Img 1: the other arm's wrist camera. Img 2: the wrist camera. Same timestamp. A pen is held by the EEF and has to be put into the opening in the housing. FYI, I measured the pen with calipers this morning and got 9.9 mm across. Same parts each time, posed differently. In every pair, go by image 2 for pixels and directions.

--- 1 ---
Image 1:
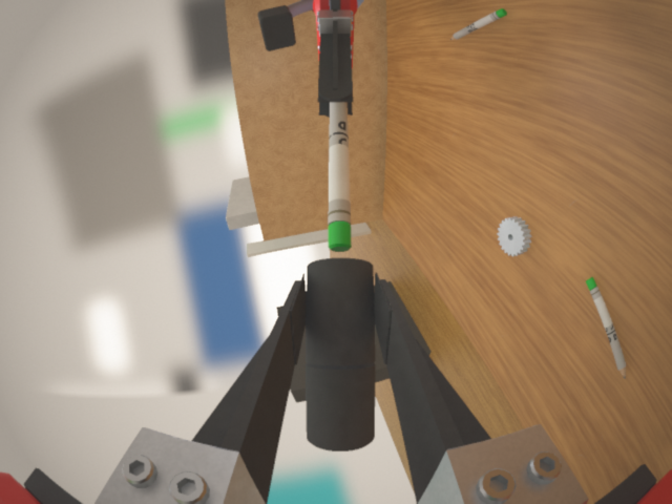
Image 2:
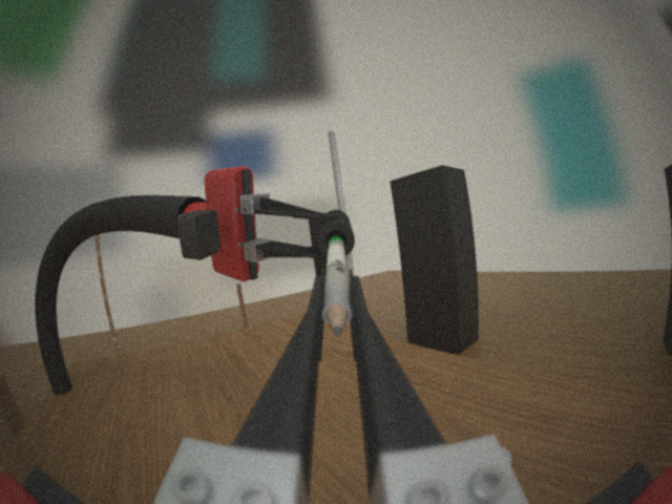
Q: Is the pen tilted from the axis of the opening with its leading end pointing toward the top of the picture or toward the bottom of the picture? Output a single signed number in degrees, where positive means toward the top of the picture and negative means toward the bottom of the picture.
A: 0

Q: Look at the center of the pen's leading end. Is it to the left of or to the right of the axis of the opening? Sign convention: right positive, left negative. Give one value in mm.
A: 0.0
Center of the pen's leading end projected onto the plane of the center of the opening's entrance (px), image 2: (336, 241)
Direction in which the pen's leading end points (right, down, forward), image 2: [0.00, -0.28, 0.96]
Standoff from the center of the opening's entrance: 7.2 mm

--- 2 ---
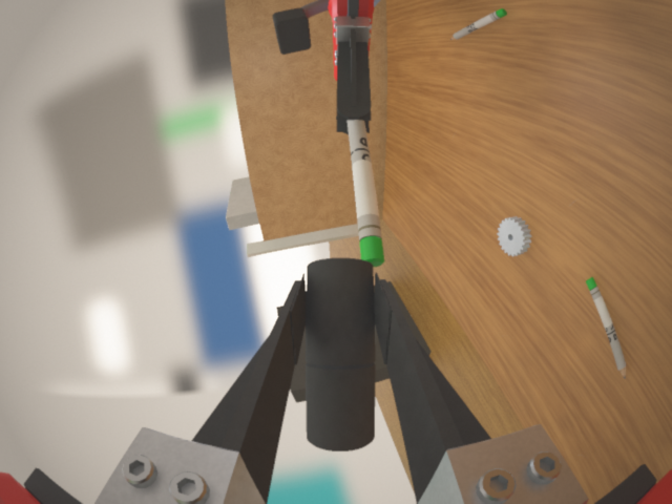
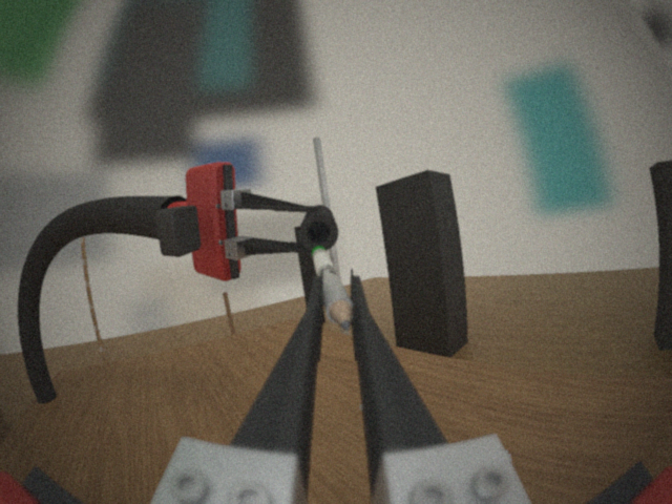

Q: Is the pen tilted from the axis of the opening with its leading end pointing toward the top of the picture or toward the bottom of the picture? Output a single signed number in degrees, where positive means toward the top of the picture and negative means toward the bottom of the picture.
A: -3

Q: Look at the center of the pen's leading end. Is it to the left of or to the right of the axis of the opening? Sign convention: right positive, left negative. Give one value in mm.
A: 0.1
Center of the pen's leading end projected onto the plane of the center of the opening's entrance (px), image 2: (319, 252)
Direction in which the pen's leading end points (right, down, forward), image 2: [-0.14, -0.20, 0.97]
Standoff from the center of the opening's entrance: 0.5 mm

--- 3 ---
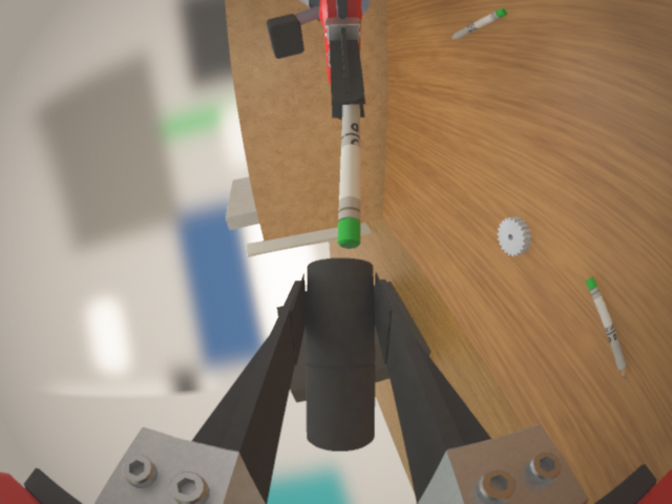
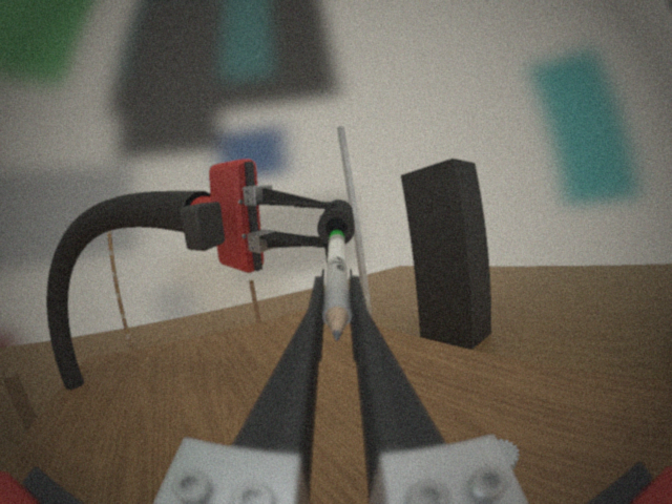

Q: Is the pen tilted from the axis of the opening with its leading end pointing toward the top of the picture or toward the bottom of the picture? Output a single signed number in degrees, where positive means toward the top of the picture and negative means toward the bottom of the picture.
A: 2

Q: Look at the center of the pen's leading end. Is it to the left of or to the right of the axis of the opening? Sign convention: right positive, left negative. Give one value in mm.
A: 1.0
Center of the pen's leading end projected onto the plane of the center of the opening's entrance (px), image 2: (337, 233)
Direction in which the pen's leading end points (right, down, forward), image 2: [0.00, -0.33, 0.94]
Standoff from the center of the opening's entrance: 9.1 mm
